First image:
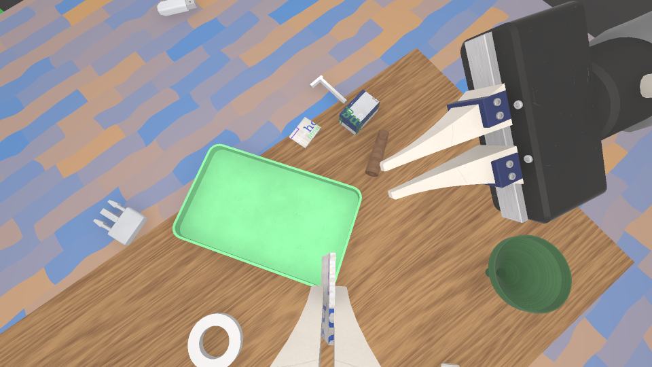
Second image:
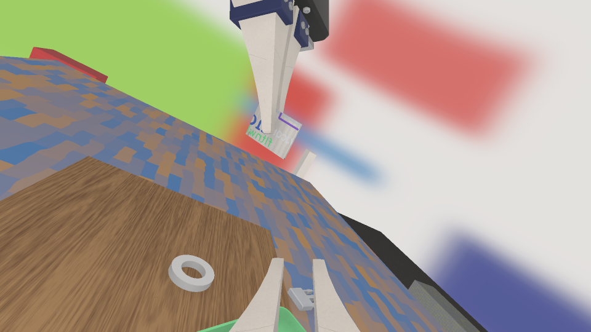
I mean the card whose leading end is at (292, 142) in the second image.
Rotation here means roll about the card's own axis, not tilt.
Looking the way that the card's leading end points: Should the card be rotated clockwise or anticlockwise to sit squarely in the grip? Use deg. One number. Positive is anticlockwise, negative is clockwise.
+9
